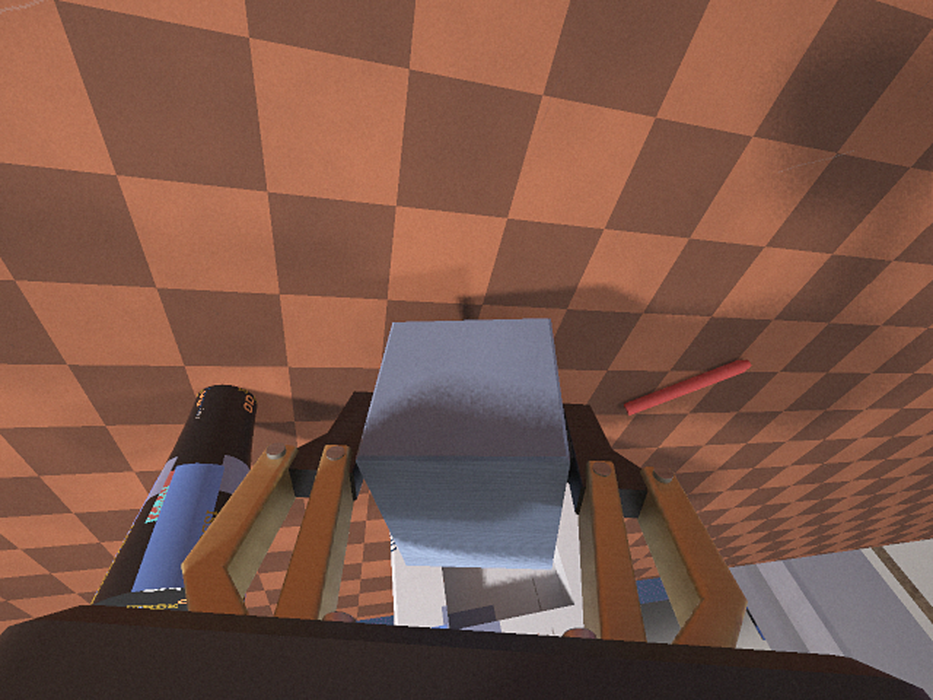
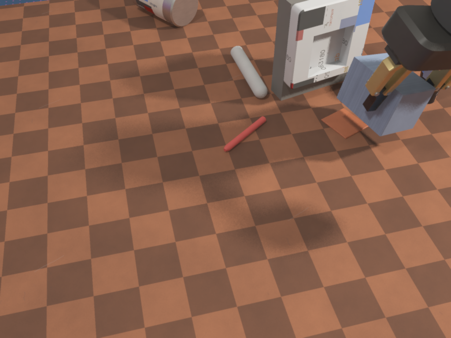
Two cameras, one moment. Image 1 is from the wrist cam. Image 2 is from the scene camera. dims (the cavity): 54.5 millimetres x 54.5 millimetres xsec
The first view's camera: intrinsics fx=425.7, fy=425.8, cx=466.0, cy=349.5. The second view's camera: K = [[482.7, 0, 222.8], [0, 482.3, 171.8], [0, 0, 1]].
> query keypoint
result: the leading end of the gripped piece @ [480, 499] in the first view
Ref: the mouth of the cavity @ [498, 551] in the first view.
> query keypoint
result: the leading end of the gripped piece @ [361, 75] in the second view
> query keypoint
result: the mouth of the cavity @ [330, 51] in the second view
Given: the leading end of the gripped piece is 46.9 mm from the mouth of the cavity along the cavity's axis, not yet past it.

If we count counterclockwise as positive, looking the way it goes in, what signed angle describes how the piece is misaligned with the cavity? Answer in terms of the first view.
-13°
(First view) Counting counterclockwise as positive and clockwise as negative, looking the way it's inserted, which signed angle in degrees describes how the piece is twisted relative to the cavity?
-13°
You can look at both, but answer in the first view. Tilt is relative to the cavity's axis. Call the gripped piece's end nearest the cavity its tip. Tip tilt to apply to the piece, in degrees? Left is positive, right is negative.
+4°
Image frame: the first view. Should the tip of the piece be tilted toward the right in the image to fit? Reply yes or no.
no
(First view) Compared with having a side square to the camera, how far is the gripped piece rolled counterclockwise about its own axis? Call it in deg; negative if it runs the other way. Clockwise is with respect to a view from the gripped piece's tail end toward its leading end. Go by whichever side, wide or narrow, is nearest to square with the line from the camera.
-8
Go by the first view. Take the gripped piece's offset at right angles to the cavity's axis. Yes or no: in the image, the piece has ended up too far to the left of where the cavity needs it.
Yes
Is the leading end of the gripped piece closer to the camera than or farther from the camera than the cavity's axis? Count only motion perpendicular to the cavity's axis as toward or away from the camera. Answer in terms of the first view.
Farther
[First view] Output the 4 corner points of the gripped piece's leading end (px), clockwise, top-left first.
[426, 445], [539, 446], [548, 567], [409, 563]
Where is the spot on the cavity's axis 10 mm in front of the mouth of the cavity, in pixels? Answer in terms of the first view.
[499, 543]
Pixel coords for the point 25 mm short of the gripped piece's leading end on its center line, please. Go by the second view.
[376, 87]
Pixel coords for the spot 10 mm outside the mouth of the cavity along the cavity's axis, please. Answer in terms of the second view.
[335, 56]
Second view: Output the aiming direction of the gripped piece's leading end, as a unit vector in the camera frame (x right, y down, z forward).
[-0.50, -0.65, 0.58]
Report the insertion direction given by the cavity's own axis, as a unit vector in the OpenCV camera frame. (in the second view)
[-0.44, -0.65, 0.62]
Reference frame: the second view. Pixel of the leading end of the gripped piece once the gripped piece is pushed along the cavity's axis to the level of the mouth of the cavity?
[336, 53]
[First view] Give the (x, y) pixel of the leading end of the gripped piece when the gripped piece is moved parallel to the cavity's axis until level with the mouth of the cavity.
[479, 544]
